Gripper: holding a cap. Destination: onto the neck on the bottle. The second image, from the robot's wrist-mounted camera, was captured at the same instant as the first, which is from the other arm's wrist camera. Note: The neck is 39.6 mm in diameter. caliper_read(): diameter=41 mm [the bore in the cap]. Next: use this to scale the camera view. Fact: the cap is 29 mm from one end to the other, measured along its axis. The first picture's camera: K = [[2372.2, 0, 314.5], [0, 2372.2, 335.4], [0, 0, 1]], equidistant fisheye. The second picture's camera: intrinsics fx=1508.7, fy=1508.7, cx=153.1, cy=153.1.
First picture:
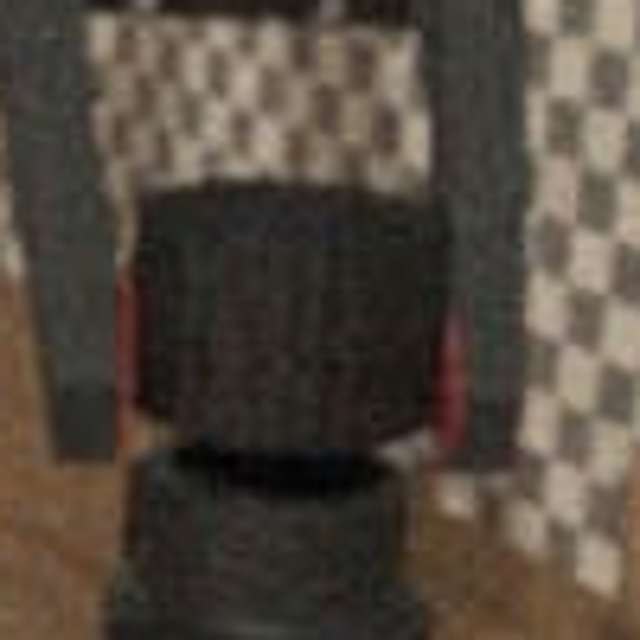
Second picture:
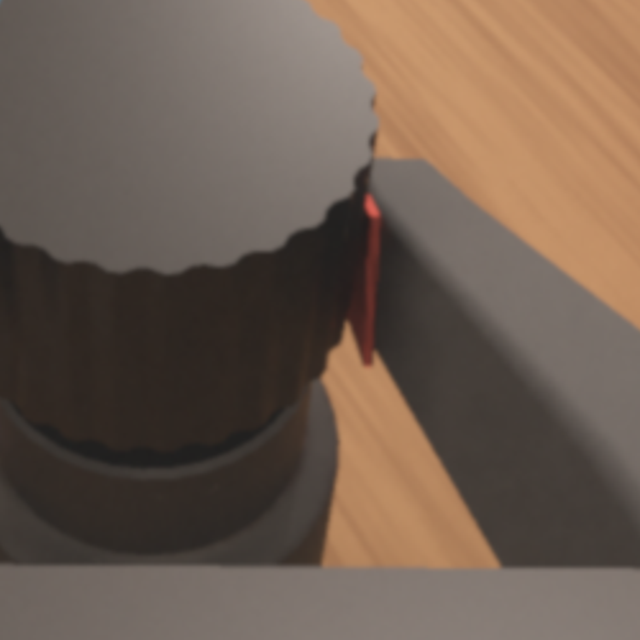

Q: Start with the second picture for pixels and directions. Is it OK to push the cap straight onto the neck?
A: Yes. It's lined up and straight, so slide it straight on.
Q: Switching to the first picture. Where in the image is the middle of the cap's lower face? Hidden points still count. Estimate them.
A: (281, 404)
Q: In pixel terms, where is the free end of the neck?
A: (277, 466)
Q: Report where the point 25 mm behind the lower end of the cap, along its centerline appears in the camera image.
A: (293, 236)
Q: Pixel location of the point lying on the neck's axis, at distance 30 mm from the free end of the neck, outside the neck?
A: (291, 266)
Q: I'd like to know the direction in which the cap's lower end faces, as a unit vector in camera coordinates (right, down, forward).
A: [-0.07, 0.96, 0.26]
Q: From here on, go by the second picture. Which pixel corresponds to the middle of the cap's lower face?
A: (150, 282)
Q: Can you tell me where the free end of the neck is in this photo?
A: (149, 331)
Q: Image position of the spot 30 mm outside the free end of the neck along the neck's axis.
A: (151, 154)
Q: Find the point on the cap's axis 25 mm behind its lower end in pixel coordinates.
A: (151, 125)
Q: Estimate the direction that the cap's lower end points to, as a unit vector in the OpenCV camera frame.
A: [-0.01, 0.70, 0.71]
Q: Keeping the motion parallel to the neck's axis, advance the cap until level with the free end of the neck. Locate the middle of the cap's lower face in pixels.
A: (149, 332)
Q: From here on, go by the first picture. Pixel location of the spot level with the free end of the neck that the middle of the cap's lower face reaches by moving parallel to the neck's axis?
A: (277, 465)
